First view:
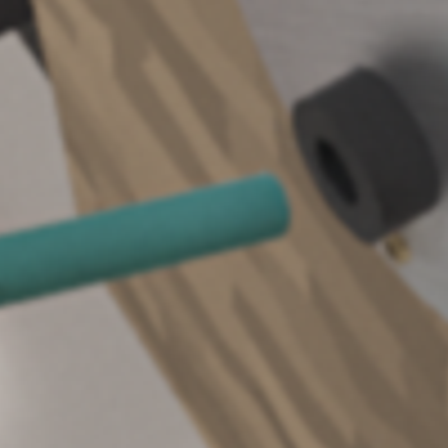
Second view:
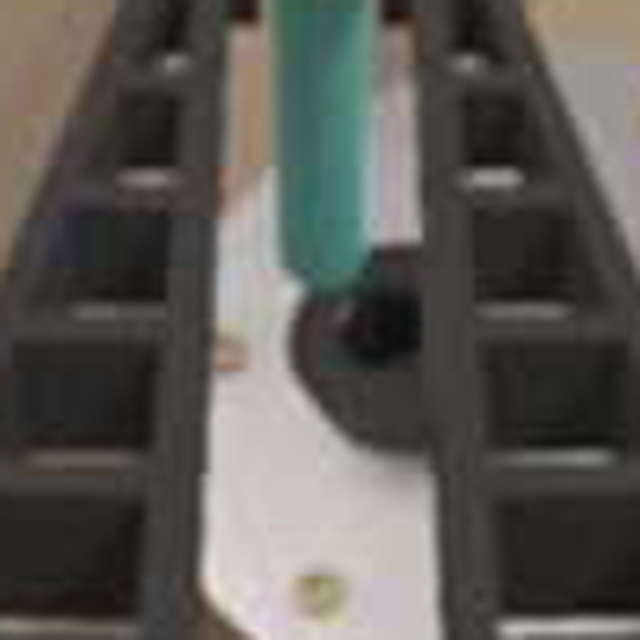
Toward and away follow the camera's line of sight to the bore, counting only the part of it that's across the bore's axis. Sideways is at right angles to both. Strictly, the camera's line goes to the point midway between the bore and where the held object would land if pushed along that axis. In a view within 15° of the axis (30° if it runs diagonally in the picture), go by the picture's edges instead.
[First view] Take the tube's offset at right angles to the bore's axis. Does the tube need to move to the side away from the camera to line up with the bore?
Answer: No
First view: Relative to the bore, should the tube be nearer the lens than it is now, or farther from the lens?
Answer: Nearer
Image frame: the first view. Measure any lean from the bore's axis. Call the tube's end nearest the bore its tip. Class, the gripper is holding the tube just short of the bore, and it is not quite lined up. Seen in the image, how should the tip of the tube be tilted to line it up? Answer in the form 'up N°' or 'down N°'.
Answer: up 14°
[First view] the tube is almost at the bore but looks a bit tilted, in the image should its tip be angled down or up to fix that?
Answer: its tip should be angled up.
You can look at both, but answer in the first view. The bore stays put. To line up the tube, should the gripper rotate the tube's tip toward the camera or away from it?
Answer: Rotate the tip 14° toward the camera.
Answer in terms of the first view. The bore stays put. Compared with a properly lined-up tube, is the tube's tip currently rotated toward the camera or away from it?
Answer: The tip is rotated 14° away from the camera.
